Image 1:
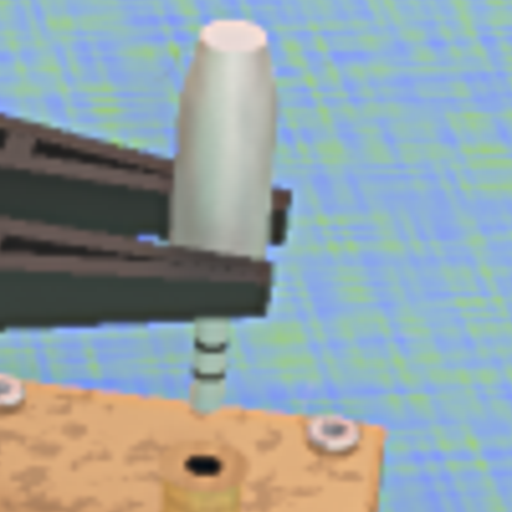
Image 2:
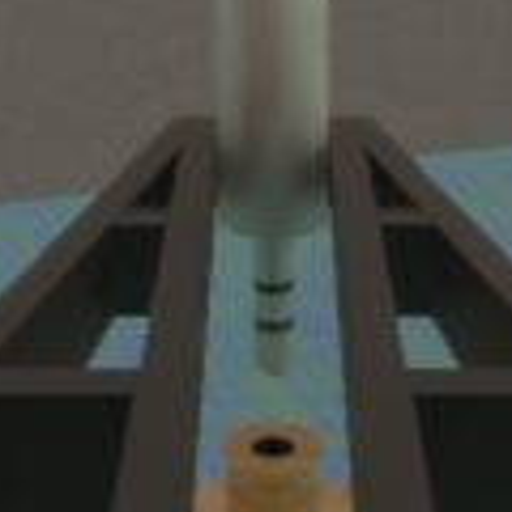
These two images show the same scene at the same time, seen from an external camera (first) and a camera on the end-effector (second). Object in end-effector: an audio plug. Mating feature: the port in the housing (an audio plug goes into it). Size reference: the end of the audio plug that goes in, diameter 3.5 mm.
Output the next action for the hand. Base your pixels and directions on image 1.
It's lined up and straight, so guide it straight in.
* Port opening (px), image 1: x=203, y=466
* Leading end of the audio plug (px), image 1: x=206, y=407
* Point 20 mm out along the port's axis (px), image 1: x=215, y=303
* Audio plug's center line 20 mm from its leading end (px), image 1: x=218, y=240
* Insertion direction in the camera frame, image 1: [-0.05, 0.81, 0.58]
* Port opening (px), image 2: x=272, y=447
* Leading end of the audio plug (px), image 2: x=274, y=370
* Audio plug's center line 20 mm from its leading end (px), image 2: x=273, y=152
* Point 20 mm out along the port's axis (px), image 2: x=272, y=233
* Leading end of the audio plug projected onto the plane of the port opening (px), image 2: x=274, y=448
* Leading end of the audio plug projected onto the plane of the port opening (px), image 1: x=201, y=466
